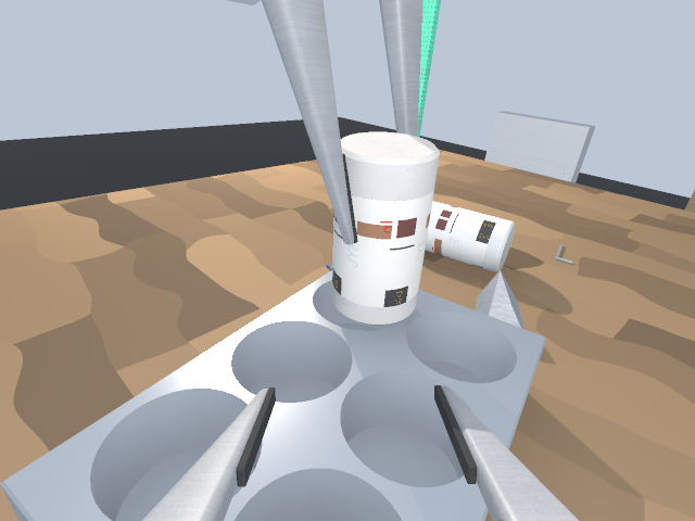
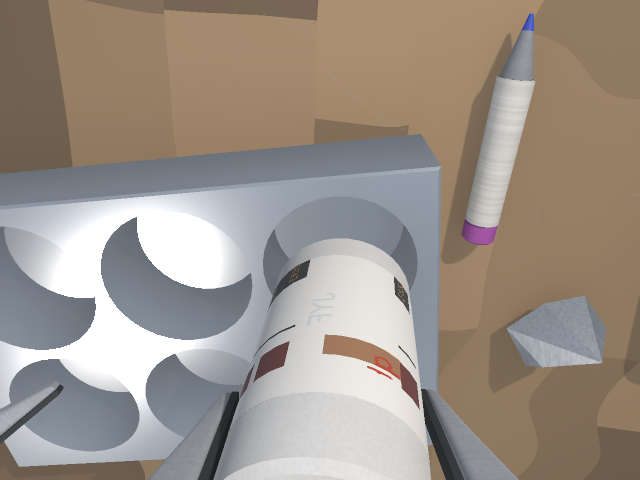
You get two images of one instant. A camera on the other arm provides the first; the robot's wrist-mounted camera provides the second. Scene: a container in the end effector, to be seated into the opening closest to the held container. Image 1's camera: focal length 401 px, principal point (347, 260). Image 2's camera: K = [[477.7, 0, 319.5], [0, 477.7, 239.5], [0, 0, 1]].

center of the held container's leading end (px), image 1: (373, 299)
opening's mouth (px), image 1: (360, 301)
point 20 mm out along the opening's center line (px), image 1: (363, 271)
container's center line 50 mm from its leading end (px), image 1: (380, 221)
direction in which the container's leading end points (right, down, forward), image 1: [-0.04, 0.85, 0.52]
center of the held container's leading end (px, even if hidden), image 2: (342, 293)
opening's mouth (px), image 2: (339, 267)
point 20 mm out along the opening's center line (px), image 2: (340, 299)
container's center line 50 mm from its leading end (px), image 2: (332, 397)
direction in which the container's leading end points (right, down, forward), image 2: [0.10, -0.47, 0.88]
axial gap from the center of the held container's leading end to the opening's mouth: 4.4 mm
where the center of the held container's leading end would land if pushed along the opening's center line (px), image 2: (342, 287)
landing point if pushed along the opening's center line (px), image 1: (373, 306)

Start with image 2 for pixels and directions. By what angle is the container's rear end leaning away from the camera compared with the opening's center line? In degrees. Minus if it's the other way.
0

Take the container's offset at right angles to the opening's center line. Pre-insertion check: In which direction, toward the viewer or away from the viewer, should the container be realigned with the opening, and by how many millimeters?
Toward the viewer, 8.5 mm

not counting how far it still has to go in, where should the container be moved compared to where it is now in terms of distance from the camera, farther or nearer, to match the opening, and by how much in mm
nearer, 8.5 mm

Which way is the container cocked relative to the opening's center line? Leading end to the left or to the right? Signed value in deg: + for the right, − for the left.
+4

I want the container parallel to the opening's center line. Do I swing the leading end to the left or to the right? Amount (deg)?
left, 4°

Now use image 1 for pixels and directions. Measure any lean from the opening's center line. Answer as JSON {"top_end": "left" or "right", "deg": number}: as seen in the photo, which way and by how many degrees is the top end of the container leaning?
{"top_end": "left", "deg": 2}
